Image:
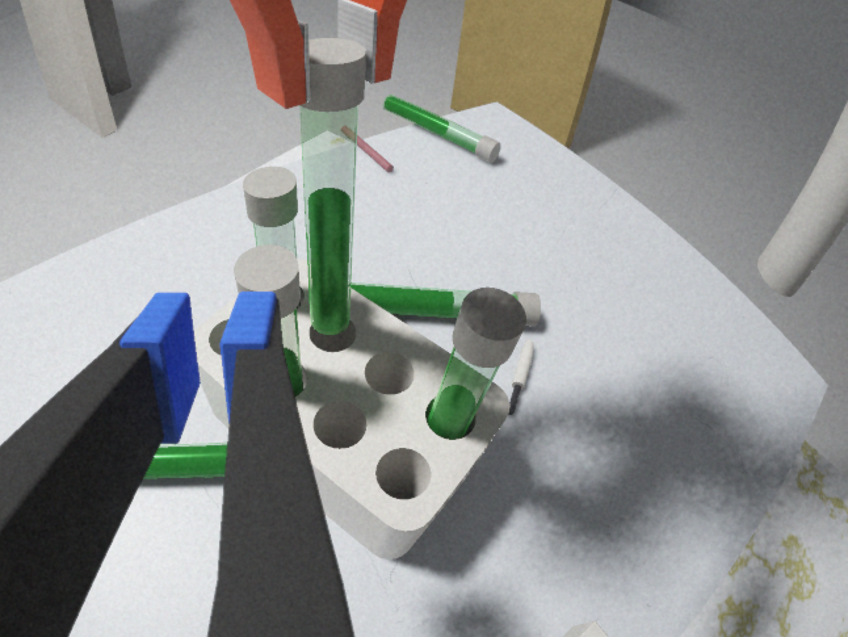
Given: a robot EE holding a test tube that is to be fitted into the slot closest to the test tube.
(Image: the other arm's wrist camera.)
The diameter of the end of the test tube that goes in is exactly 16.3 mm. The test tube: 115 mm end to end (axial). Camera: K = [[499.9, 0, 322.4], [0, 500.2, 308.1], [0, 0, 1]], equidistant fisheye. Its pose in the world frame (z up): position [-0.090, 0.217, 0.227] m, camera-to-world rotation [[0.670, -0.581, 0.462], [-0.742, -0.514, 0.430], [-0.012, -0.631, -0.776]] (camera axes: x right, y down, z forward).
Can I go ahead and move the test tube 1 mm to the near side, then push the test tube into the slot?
Yes. It's already straight, so go ahead.
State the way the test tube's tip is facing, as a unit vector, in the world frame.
[0.01, 0.00, -1.00]
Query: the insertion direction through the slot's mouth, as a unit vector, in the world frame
[0.00, 0.00, -1.00]
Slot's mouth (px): (332,332)
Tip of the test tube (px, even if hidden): (329,320)
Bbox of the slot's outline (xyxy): [309, 314, 356, 352]
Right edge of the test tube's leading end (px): (347,320)
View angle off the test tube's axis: 37 degrees
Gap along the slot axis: 6 mm
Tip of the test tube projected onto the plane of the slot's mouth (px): (329,329)
